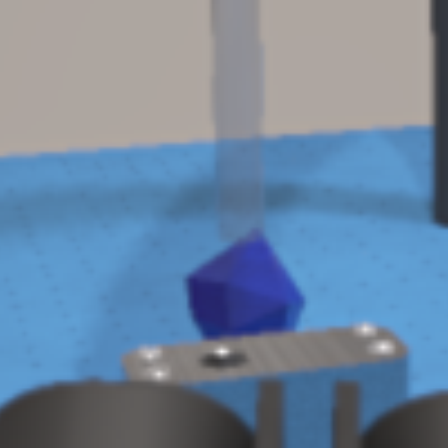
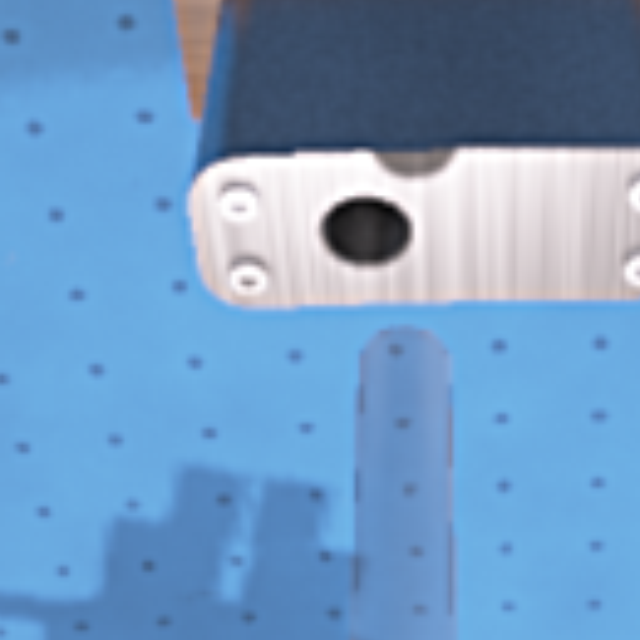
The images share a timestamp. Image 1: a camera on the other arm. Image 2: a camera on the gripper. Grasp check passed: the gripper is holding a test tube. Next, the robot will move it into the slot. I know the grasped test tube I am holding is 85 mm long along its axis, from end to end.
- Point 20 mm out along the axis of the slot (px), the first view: [220, 258]
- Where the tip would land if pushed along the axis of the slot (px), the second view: [405, 217]
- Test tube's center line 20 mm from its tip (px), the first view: [238, 134]
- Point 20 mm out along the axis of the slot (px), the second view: [362, 351]
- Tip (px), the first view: [240, 237]
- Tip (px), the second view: [404, 356]
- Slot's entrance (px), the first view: [223, 358]
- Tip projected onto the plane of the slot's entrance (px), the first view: [243, 352]
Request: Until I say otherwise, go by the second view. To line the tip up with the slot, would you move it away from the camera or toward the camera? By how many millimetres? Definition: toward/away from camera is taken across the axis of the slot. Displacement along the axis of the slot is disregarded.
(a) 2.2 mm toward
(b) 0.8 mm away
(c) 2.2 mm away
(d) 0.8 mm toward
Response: c
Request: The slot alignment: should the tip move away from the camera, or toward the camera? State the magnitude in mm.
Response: 2.2 mm away
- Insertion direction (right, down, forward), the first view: [0.01, 0.98, 0.20]
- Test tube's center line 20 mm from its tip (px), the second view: [404, 500]
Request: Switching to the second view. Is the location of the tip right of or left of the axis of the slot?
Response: Right
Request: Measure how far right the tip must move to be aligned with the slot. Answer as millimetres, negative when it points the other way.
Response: -4.3
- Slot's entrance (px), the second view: [365, 232]
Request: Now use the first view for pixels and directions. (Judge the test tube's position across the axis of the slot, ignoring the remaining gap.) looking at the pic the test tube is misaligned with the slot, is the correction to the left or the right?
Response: to the left
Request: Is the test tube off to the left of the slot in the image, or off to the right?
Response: It's off to the right.
